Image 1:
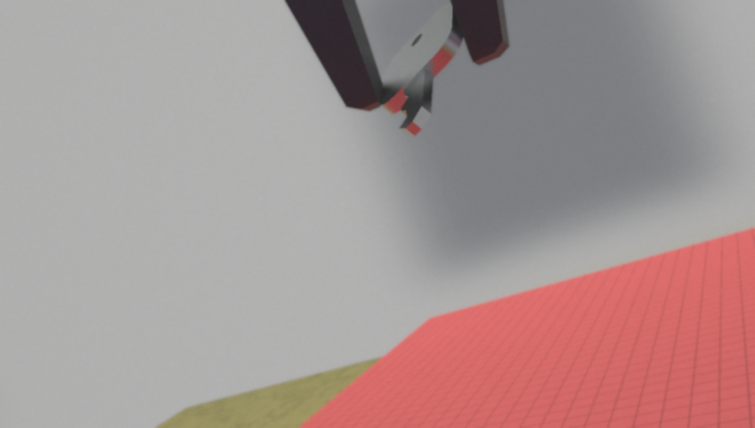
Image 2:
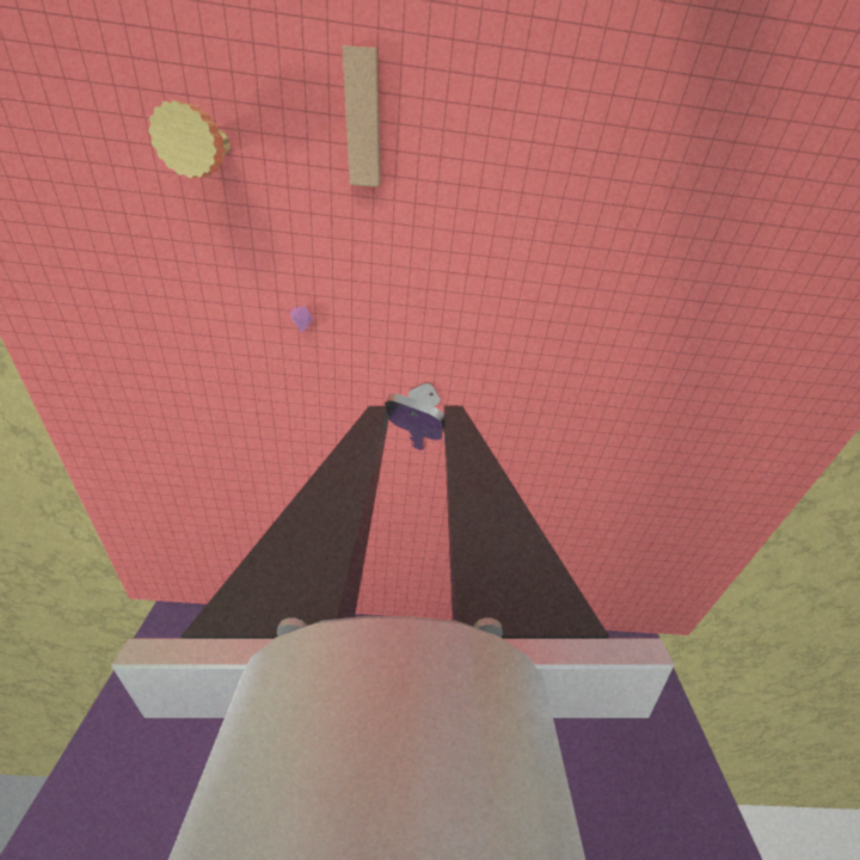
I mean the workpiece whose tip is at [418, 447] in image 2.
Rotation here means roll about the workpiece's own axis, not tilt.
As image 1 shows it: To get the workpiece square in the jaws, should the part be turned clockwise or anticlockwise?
clockwise
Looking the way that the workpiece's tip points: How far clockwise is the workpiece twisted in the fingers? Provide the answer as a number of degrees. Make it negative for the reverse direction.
22
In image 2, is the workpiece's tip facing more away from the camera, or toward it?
away
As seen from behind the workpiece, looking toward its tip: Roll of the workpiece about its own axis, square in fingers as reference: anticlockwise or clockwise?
clockwise
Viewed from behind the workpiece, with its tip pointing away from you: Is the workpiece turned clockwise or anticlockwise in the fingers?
clockwise
